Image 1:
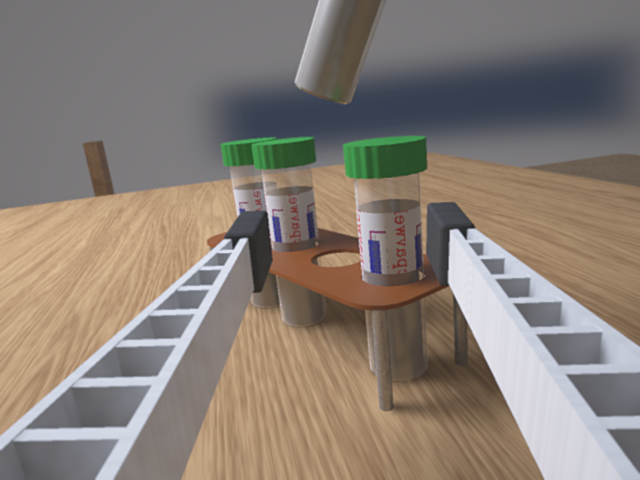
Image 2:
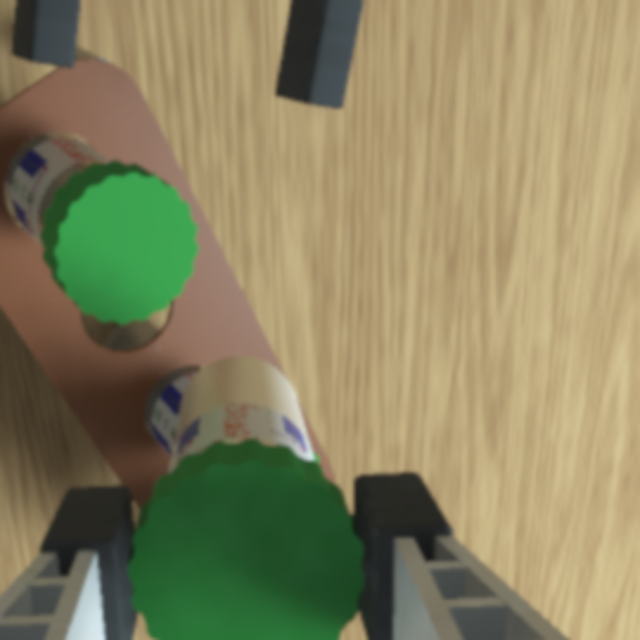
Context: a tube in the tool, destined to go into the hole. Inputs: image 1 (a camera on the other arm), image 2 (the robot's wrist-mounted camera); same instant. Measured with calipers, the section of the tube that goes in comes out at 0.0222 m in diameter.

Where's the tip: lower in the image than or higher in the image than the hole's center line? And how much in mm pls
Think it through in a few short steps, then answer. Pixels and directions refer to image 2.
Tip at (239, 414), hole at (127, 306)
Gap along the axis ≈ 65.6 mm
Pushed straight in, it lands at (127, 302)
Its miss has a component of 4.0 px up in the image
Scale that way ≈ 4.13 px/mm
Offset = 4.0 / 4.13 = 1.0 mm
So: 1.0 mm higher
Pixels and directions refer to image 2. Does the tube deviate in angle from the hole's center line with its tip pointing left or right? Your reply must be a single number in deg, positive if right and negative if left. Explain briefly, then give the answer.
Tip at (239, 414)
50 mm back along its center line: (242, 488)
If it were straight, that would be at (369, 543)
The difference has a component of 117.8 px left
At about 6.11 px/mm, that's 117.8 / 6.11 = 19.3 mm
Its tail end leans asin(19.3 / 50) = 23° that way, so its tip points right
So: 23
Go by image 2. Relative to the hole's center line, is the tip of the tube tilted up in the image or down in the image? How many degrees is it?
12° down
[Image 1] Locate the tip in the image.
(322, 94)
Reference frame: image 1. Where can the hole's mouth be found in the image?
(338, 257)
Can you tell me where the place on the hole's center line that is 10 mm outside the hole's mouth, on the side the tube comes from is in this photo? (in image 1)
(335, 234)
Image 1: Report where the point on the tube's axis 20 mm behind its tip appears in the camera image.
(339, 39)
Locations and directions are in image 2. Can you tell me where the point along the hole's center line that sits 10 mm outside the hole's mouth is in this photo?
(141, 320)
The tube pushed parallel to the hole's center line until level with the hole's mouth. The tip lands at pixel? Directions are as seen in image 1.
(338, 258)
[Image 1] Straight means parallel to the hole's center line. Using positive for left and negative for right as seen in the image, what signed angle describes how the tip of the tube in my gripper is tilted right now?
24°
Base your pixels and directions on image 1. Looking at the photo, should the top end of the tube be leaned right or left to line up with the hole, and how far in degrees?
Left, 24°
